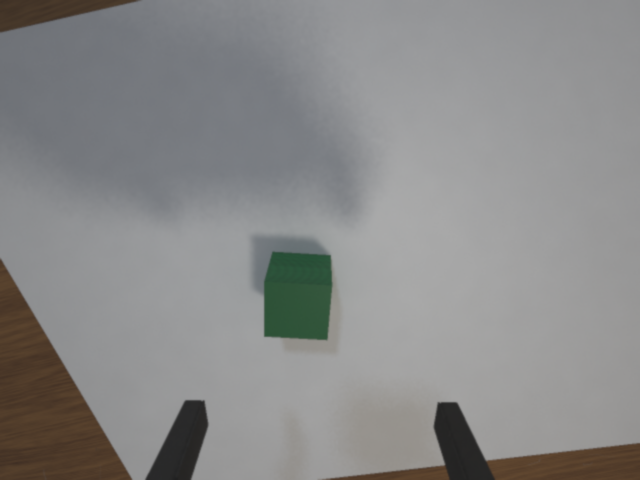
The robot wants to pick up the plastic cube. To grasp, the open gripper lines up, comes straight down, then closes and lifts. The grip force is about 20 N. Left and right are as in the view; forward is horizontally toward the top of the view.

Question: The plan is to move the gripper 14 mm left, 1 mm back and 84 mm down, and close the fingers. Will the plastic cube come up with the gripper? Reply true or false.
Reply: true

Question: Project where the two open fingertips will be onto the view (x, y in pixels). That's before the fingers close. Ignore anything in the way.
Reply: (225, 278) and (363, 279)

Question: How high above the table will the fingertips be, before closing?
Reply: 10 mm
